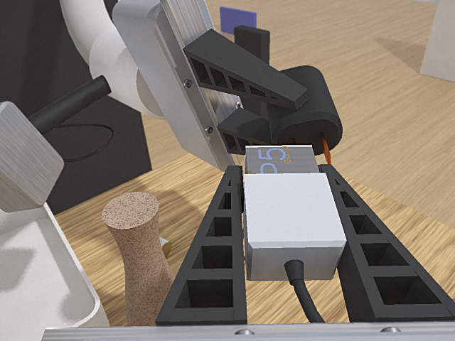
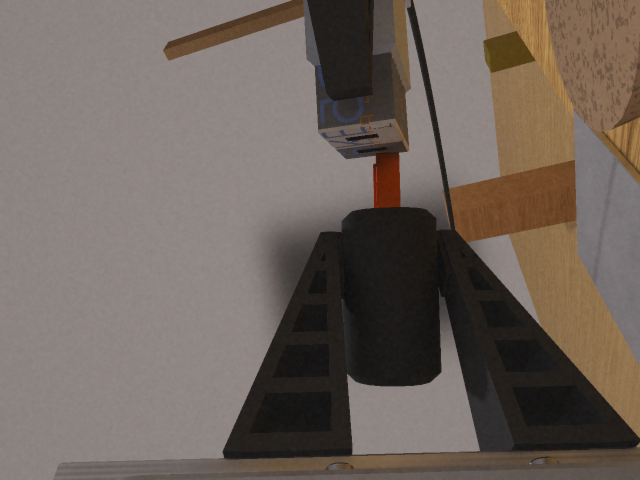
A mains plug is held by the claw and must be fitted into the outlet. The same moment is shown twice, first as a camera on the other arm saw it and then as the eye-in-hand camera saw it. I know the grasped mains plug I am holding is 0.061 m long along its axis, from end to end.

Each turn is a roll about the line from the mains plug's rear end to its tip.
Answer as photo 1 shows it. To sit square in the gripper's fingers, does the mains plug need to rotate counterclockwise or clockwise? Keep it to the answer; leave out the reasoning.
Counterclockwise
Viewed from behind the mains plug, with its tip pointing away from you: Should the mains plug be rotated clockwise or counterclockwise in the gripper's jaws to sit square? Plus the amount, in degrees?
Clockwise, 3 degrees
